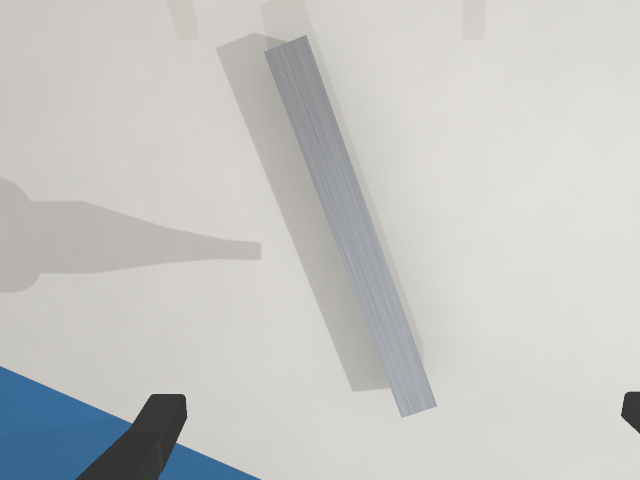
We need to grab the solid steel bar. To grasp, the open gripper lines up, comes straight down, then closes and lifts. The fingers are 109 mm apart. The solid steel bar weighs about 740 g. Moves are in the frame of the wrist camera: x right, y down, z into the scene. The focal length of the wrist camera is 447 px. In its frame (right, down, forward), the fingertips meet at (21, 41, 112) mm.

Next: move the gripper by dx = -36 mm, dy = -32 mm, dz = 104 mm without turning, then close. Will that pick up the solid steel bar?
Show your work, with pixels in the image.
Open fingertips: (176, 260) and (402, 259)
Their height above the table: 18 mm
Way in: clear.
The fingers overlap it by 10 mm from their tips.
Width at the pads: 19 mm
Once gripped, the pads press on it about 5° from head-on.
Weight: about 740 g
Center of mass: (356, 239), 10 mm horizontally from the middle of where it's gripped
The pads can hold that.
Answer: Yes

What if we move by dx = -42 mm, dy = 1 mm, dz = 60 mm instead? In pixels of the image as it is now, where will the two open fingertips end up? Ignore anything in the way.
(123, 350) and (406, 349)

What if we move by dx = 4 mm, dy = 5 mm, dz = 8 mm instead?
(210, 412) and (614, 410)

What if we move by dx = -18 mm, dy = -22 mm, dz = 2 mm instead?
(118, 316) and (544, 315)

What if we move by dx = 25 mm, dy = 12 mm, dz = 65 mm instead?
(299, 374) and (574, 373)

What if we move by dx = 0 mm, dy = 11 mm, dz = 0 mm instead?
(187, 450) and (621, 447)

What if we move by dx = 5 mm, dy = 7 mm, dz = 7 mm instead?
(213, 422) and (621, 420)
